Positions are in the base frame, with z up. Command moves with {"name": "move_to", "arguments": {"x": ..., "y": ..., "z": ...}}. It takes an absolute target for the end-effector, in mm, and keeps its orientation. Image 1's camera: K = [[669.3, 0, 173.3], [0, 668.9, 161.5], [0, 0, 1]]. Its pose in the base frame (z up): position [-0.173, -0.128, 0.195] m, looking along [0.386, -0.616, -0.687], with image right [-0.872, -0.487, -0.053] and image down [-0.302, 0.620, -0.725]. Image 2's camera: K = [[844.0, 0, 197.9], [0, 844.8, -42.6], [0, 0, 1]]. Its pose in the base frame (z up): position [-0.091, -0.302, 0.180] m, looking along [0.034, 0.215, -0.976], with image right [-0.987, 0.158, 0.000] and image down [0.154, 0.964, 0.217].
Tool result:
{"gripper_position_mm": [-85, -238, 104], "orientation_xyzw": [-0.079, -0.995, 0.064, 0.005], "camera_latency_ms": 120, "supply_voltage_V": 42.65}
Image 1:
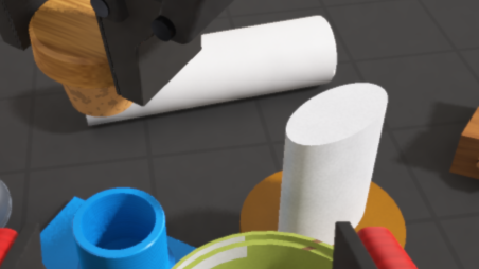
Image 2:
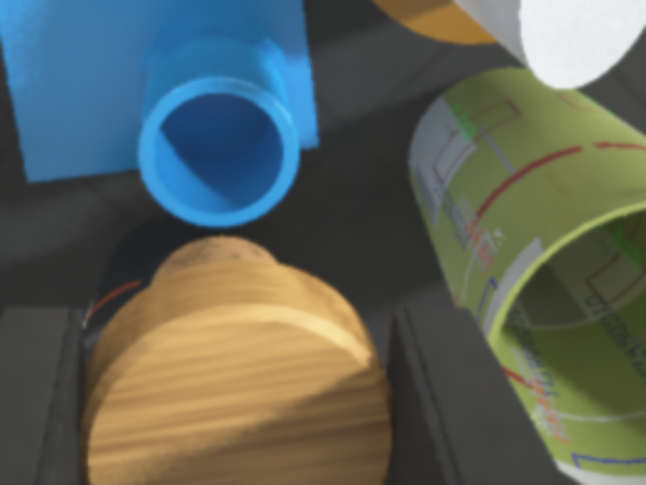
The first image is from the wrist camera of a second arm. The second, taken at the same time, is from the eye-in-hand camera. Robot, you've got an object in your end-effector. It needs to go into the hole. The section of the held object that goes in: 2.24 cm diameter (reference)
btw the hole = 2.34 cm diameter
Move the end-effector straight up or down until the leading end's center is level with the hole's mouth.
{"name": "move_to", "arguments": {"x": -85, "y": -238, "z": 58}}
